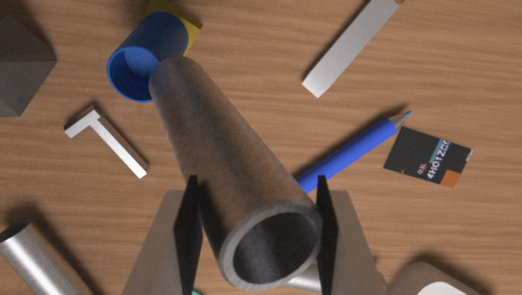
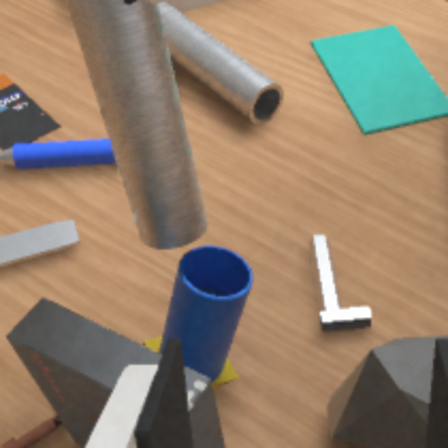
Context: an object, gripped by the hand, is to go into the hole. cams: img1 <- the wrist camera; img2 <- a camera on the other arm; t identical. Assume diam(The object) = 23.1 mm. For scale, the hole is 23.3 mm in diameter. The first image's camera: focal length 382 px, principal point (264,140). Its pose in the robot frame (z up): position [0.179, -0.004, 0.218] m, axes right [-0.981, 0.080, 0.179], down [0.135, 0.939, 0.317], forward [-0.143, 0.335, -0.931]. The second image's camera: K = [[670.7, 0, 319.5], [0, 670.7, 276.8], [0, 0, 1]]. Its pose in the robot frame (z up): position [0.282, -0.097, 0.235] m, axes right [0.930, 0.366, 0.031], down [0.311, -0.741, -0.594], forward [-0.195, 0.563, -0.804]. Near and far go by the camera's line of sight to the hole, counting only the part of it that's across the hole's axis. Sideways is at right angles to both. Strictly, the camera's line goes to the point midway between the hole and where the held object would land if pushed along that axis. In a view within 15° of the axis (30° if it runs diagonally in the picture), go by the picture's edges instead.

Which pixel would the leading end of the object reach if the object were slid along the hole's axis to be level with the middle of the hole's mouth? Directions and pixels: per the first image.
(182,75)

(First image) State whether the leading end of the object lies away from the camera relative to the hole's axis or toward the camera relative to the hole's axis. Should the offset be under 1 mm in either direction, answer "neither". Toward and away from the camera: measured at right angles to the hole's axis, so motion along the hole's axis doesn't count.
Toward

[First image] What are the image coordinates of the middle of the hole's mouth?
(138,75)

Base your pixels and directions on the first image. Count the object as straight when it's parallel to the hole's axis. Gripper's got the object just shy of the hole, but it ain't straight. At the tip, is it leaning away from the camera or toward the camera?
Away

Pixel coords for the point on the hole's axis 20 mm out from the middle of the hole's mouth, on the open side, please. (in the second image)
(228,228)

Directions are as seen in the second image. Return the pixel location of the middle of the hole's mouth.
(216,271)

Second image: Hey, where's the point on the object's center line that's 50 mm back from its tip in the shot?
(135,87)

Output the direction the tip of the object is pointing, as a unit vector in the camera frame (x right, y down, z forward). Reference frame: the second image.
[0.08, 0.77, 0.63]

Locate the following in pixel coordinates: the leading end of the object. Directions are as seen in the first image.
(178,84)

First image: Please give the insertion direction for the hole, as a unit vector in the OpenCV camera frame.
[0.00, -0.56, 0.83]

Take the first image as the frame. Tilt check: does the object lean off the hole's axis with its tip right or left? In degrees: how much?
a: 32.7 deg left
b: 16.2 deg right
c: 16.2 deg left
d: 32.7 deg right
c

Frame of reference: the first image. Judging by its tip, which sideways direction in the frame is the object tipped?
Left

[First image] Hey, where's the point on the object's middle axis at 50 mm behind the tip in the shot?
(212,141)

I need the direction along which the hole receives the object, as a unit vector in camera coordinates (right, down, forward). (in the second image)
[-0.30, 0.69, 0.66]

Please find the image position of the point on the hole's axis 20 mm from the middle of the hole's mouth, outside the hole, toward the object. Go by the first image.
(123,98)

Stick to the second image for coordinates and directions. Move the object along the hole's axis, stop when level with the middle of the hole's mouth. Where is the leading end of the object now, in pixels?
(170,246)

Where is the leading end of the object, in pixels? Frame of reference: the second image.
(174,228)
